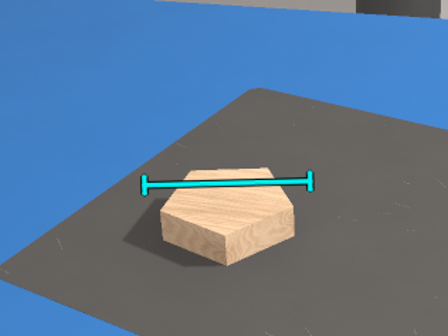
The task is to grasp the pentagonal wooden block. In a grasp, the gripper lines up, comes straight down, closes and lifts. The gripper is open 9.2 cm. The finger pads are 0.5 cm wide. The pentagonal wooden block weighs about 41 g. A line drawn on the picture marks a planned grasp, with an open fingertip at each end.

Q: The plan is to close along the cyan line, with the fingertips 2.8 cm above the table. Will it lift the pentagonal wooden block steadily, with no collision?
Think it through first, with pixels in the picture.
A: Open fingertips: (144, 185) and (310, 181)
Way in: clear.
Between the pads: nothing. They close 0.9 cm short of it.
Answer: No
